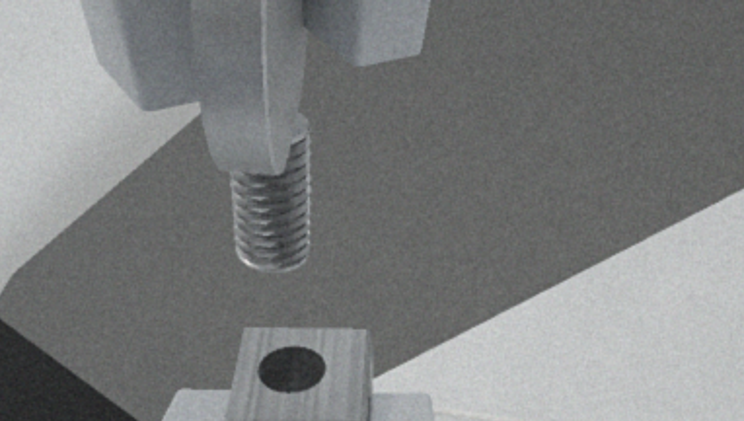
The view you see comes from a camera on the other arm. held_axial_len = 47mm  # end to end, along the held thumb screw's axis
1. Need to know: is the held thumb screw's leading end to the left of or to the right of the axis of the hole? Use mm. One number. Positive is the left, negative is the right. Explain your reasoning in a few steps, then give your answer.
Tip at (273, 252), hole at (291, 369)
Gap along the axis ≈ 19.6 mm
Pushed straight in, it lands at (287, 361)
Its miss has a component of 3.4 px to the left
Scale that way ≈ 6.55 px/mm
Offset = 3.4 / 6.55 = 0.5 mm
So: +0.5
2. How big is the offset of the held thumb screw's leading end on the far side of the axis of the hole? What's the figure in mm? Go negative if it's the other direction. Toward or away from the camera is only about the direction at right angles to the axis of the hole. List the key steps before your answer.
Tip at (273, 252), hole at (291, 369)
Gap along the axis ≈ 19.6 mm
Pushed straight in, it lands at (287, 361)
Its miss has a component of 7.8 px further from the camera
Scale that way ≈ 4.44 px/mm
Offset = 7.8 / 4.44 = 1.8 mm
So: +1.8
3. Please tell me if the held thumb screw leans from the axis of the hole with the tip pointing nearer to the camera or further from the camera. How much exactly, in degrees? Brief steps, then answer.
Tip at (273, 252)
20 mm back along its center line: (267, 102)
If it were straight, that would be at (253, 103)
The difference has a component of 0.5 px further from the camera
At about 4.05 px/mm, that's 0.5 / 4.05 = 0.1 mm
Its back end leans asin(0.1 / 20) = 0° that way
So: 0°
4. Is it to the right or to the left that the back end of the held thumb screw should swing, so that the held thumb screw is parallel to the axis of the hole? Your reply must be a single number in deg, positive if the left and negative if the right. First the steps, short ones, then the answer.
Tip at (273, 252)
20 mm back along its center line: (267, 102)
If it were straight, that would be at (253, 103)
The difference has a component of 14.1 px to the right
At about 8.78 px/mm, that's 14.1 / 8.78 = 1.6 mm
Its back end leans asin(1.6 / 20) = 5° that way, so its tip points to the left
So: +5
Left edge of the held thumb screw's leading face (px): (237, 253)
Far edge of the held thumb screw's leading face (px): (270, 232)
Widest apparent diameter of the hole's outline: 69 px
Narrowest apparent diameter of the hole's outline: 47 px
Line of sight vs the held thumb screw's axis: 56°
